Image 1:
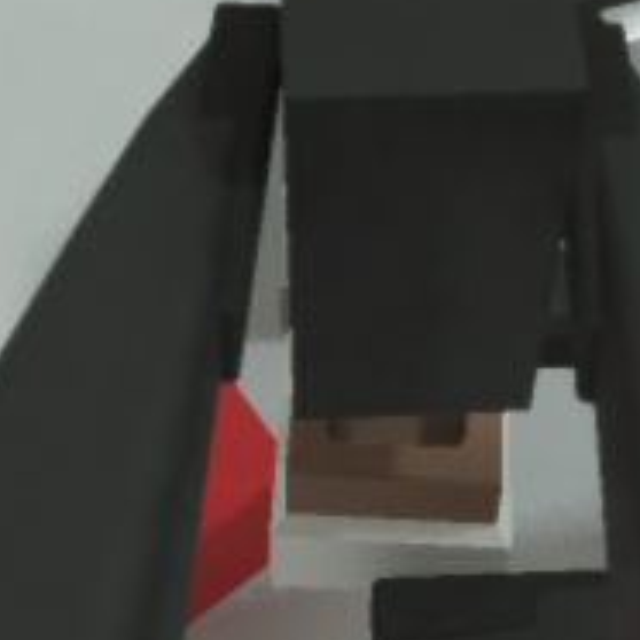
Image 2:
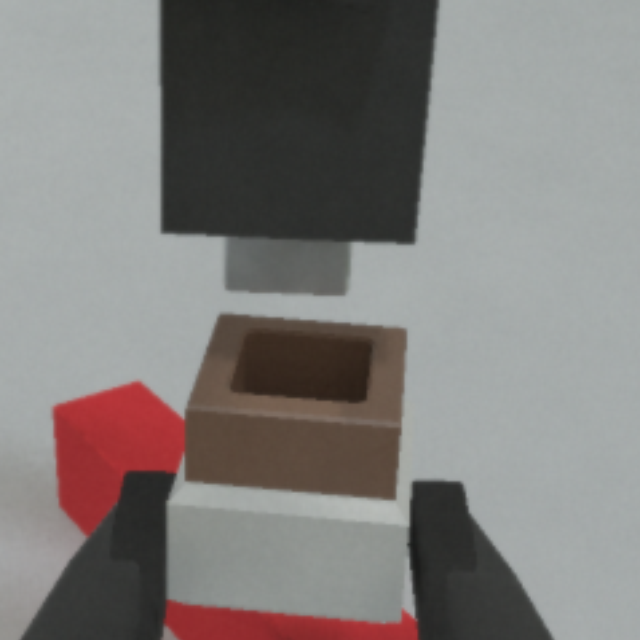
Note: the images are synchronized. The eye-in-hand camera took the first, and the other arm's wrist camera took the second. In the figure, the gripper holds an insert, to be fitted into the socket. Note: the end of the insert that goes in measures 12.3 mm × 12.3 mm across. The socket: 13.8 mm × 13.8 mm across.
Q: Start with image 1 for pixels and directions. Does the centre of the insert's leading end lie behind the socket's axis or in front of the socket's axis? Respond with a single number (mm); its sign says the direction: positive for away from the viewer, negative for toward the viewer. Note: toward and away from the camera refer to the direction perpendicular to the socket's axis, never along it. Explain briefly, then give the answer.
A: Image 1: tip at (401, 340), socket at (397, 376)
Image 2: tip at (286, 269), socket at (303, 363)
Let g be the gap along the axis, d the offset away from image 1's camera, and s the offset to the right in image 1
s ≈ 0.1 mm
In image 1 it looks 3.2 mm out along the axis: 0.48 g + 0.88 d = 3.2
In image 2 it looks 9.4 mm out along the axis: 0.88 g - 0.05 d - 0.47 s = 9.4
Solving: g = 10.6 mm, d = -2.2 mm
=> -2.2
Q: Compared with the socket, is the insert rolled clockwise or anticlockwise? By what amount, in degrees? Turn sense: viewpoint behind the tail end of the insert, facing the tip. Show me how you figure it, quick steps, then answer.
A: Across its tip, its midline runs from (340, 343) to (461, 338)
Matched to the socket, that would run from (340, 337) to (462, 344)
So it's rolled about 6° anticlockwise
=> Anticlockwise, 6 deg
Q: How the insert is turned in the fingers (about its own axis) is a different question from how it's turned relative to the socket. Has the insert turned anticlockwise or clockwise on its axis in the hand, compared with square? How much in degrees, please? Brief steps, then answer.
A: Across its tip, its midline runs from (340, 343) to (461, 338)
Square in the fingers, that would run from (340, 337) to (462, 344)
So it's rolled about 6° anticlockwise
=> Anticlockwise, 6 deg
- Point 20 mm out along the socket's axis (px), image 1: (404, 267)
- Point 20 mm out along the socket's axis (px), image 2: (311, 183)
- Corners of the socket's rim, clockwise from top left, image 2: (246, 328), (373, 338), (366, 402), (227, 390)
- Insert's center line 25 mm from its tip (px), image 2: (297, 24)
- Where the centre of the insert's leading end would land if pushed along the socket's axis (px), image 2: (282, 362)
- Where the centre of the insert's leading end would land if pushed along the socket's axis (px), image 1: (397, 396)
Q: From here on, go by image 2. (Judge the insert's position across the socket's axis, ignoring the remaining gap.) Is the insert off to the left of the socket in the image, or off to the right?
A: It's off to the left.
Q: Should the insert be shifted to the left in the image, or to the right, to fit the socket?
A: It should be shifted to the right.
